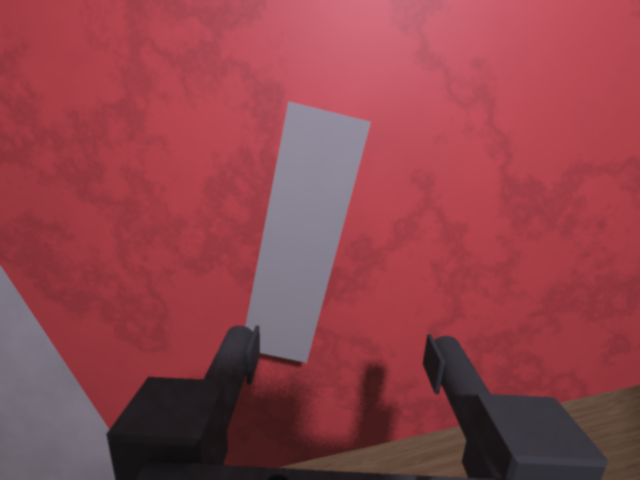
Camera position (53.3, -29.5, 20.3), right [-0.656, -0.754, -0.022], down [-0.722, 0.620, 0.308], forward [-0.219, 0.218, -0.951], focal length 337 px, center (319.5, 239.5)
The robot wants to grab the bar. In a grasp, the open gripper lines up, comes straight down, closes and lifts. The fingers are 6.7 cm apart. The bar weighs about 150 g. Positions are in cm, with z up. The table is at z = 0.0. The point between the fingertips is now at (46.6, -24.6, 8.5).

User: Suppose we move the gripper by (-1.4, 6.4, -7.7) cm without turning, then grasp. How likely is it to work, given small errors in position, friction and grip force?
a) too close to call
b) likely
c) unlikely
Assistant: a

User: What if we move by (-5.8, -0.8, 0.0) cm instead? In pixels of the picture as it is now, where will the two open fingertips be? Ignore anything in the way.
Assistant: (363, 417) and (515, 424)

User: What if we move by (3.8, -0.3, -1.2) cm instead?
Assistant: (205, 258) and (366, 266)
